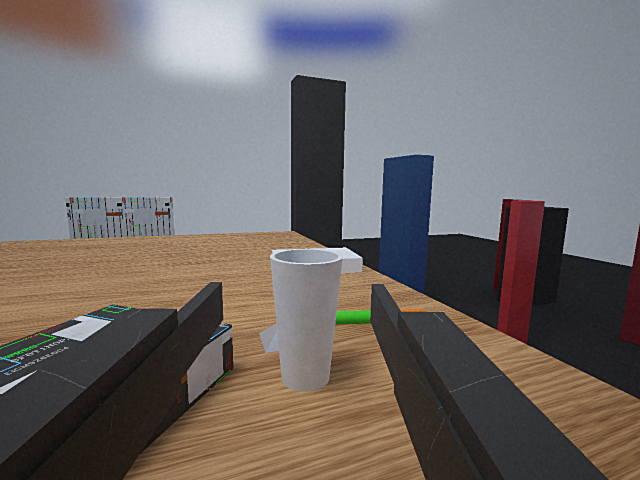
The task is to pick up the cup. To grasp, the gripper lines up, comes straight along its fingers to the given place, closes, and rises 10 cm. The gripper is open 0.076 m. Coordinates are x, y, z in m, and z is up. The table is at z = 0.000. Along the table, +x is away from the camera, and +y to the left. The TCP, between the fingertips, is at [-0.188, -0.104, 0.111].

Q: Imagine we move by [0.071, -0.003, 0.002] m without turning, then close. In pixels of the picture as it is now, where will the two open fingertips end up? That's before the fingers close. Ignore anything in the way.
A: [255, 264] and [360, 265]

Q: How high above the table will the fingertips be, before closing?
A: 0.113 m

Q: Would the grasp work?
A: No.

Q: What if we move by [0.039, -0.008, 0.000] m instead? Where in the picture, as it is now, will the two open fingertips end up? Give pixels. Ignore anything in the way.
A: [253, 278] and [372, 280]

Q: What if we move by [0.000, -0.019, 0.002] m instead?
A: [259, 296] and [406, 298]

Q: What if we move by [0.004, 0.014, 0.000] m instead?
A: [199, 297] and [343, 298]

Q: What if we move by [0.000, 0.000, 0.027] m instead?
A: [221, 249] and [372, 251]

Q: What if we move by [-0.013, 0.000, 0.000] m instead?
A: [215, 309] and [374, 311]

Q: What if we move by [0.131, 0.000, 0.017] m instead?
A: [264, 231] and [349, 233]

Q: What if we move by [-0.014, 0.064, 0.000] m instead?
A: [78, 308] and [239, 310]

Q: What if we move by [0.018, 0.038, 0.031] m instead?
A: [163, 234] and [300, 236]
